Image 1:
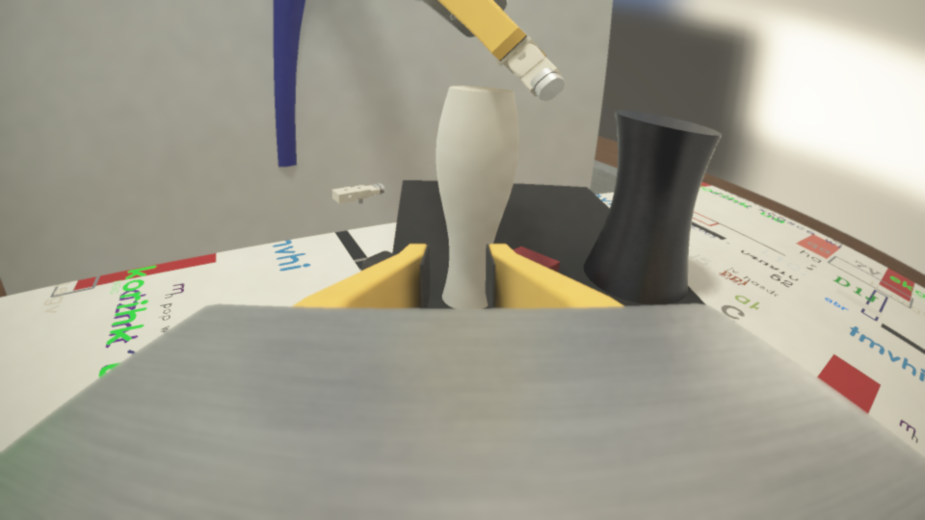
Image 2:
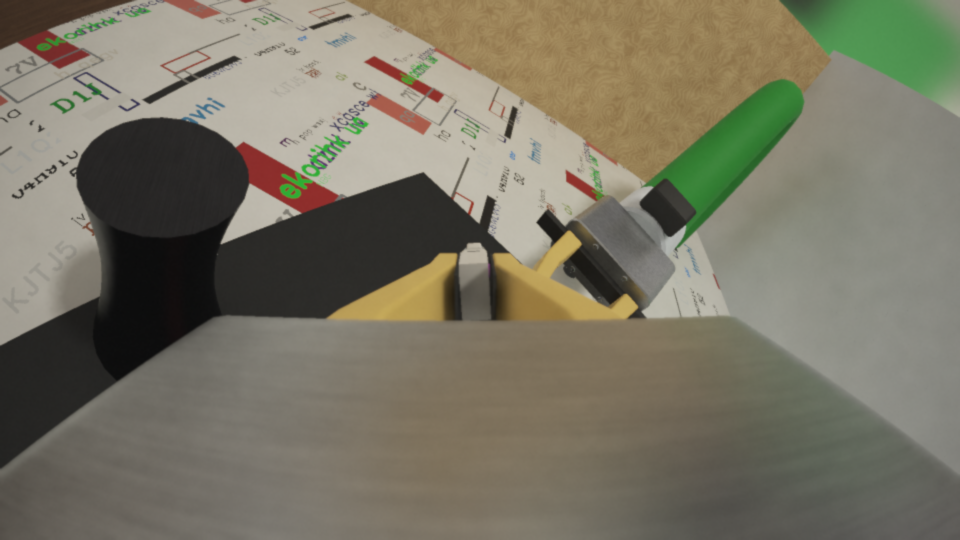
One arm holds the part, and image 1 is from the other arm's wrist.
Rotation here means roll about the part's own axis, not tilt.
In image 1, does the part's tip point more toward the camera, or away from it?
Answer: Toward
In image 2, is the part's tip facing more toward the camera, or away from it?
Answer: Away
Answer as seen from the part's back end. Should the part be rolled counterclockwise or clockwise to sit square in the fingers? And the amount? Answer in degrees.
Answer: Clockwise, 3.4°
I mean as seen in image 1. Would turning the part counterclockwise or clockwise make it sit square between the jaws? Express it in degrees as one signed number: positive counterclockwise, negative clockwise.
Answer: 3.4
